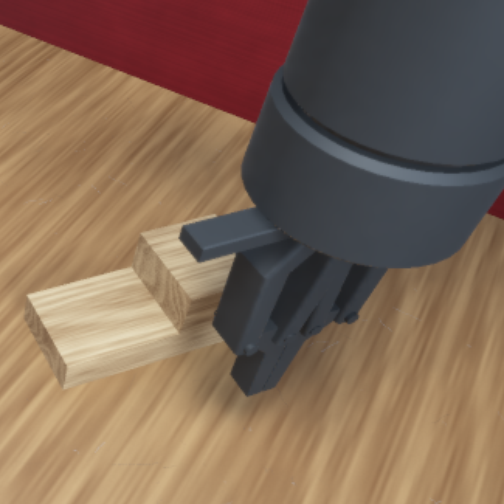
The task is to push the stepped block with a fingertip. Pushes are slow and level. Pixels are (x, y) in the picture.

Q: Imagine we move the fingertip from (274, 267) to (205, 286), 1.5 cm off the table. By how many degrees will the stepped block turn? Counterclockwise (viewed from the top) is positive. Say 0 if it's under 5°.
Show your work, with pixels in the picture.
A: In the picture, it goes mostly left.
The center of mass is at (158, 299).
The push's line passes through the center of mass.
Pushing left, through the center of mass, slides it with almost no turn.
Answer: 0
